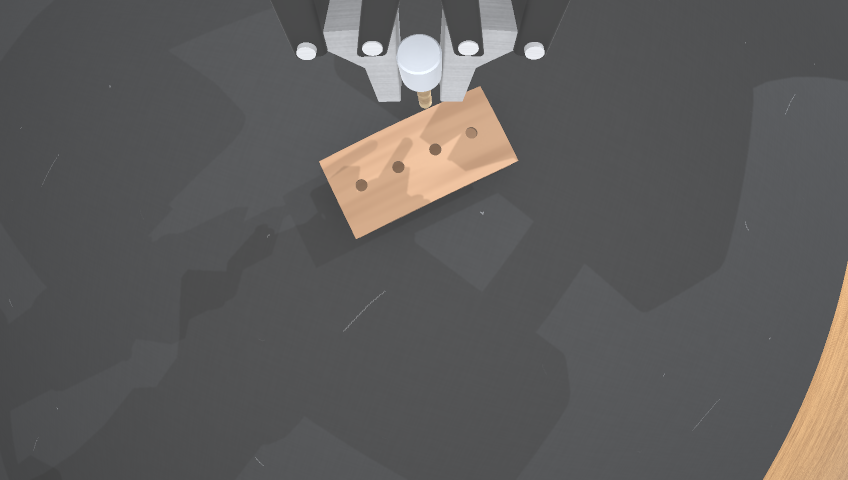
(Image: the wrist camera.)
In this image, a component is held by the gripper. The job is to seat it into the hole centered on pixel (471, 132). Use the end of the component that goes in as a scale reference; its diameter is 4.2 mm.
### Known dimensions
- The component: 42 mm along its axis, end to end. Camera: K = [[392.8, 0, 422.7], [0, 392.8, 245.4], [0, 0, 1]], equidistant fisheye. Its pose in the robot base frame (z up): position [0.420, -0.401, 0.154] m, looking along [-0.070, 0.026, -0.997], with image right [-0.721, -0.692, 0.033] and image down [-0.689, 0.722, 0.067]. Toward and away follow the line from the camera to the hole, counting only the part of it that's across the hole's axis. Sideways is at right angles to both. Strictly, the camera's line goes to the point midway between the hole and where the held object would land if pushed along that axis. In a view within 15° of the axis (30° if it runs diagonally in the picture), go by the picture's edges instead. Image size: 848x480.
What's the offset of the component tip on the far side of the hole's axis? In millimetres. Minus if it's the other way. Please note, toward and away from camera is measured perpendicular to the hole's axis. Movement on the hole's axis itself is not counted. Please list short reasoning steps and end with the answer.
Leading end at (425, 102), hole at (471, 132)
Gap along the axis ≈ 12.6 mm
Pushed straight in, it lands at (424, 112)
Its miss has a component of 1.7 px further from the camera
Scale that way ≈ 2.59 px/mm
Offset = 1.7 / 2.59 = 0.7 mm
So: 0.7
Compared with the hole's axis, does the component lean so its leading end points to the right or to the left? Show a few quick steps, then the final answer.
Leading end at (425, 102)
30 mm back along its center line: (421, 70)
If it were straight, that would be at (429, 70)
The difference has a component of 8.1 px to the left
At about 3.78 px/mm, that's 8.1 / 3.78 = 2.1 mm
Its top leans asin(2.1 / 30) = 4° that way, so its leading end points to the right
So: Right
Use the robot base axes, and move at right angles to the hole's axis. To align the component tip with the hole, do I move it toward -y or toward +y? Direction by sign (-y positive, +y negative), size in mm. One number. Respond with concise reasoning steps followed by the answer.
Move to the right ≈ 18.9 mm, along [-0.92, -0.39, 0.00]
Move further from the camera ≈ -0.7 mm, along [0.39, -0.92, 0.00]
y: 18.9 × -0.39 + -0.7 × -0.92 = -6.7 mm
So: 6.7
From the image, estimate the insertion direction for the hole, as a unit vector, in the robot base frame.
[0.00, 0.00, -1.00]
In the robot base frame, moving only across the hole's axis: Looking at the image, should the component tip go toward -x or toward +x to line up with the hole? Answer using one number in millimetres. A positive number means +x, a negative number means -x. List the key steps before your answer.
Move to the right ≈ 18.9 mm, along [-0.92, -0.39, 0.00]
Move further from the camera ≈ -0.7 mm, along [0.39, -0.92, 0.00]
x: 18.9 × -0.92 + -0.7 × 0.39 = -17.7 mm
So: -17.7
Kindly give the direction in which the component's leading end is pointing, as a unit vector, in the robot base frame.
[-0.05, -0.05, -1.00]
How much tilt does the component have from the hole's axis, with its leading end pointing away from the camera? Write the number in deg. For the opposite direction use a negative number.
2
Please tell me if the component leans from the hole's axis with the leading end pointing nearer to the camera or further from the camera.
Further
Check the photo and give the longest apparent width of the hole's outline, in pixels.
12
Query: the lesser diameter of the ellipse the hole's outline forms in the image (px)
11
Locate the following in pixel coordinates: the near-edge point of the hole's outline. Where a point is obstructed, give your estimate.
(469, 138)
